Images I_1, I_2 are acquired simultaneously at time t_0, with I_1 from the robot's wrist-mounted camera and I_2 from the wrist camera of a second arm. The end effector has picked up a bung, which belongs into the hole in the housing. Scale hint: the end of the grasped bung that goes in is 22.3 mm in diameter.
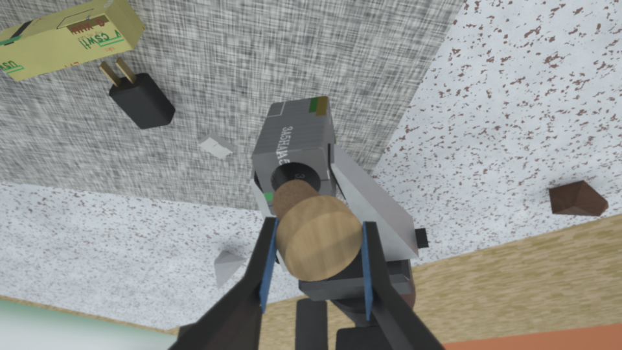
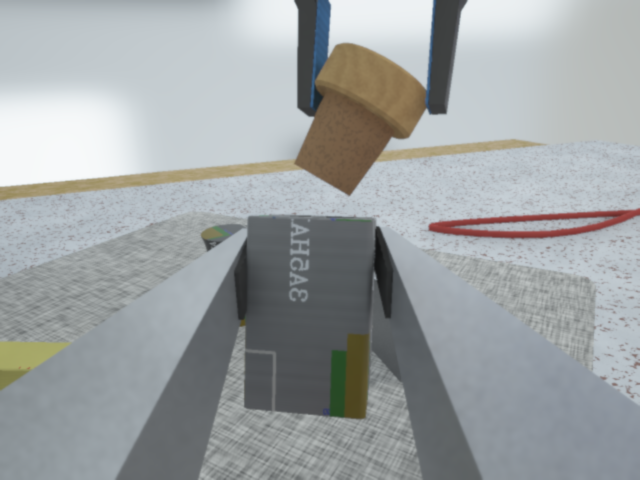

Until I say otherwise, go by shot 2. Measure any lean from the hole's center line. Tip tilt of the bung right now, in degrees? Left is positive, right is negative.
+28.3°
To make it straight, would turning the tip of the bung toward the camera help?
Yes
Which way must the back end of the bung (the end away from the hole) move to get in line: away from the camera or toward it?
Away from the camera
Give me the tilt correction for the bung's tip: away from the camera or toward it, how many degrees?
Toward the camera, 3.3°
